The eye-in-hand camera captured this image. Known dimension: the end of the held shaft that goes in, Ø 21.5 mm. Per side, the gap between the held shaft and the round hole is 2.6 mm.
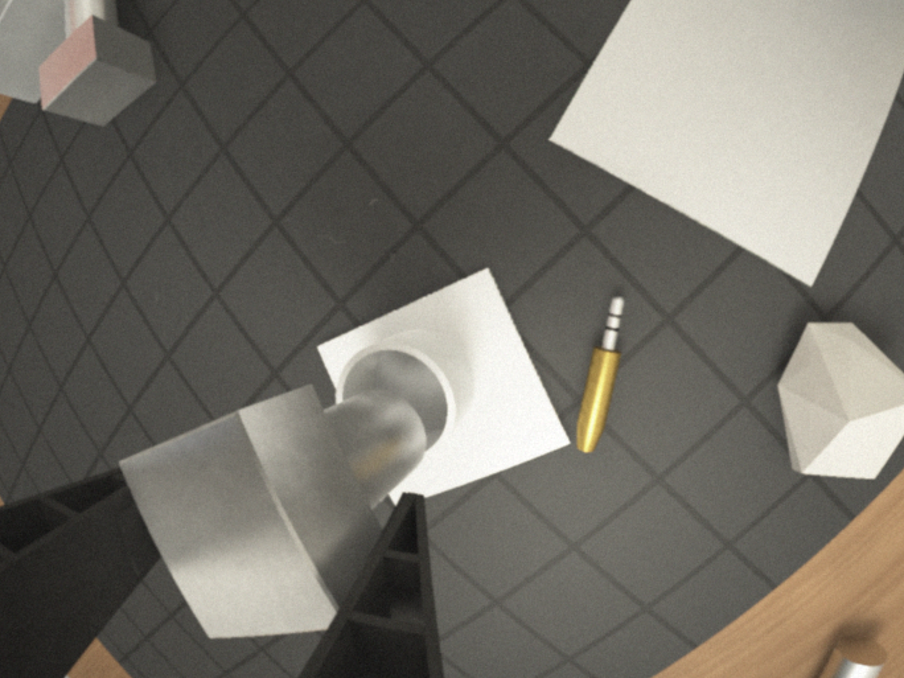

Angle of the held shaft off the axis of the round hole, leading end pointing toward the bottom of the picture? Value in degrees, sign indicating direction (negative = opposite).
0
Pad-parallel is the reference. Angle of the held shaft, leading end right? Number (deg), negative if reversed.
7
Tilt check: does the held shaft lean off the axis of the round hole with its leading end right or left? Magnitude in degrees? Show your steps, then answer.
Leading end at (385, 432)
50 mm back along its center line: (252, 520)
If it were straight, that would be at (276, 527)
The difference has a component of 25.2 px left
At about 5.53 px/mm, that's 25.2 / 5.53 = 4.6 mm
Its back end leans asin(4.6 / 50) = 5° that way, so its leading end points right
So: right, 5°
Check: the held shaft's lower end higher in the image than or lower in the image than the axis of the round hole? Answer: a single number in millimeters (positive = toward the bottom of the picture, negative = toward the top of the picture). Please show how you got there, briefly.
Leading end at (385, 432), round hole at (393, 405)
Gap along the axis ≈ 5.3 mm
Pushed straight in, it lands at (393, 426)
Its miss has a component of 21.2 px toward the bottom of the picture
Scale that way ≈ 4.01 px/mm
Offset = 21.2 / 4.01 = 5.3 mm
So: 5.3
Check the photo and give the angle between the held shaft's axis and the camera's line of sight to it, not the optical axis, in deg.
32°
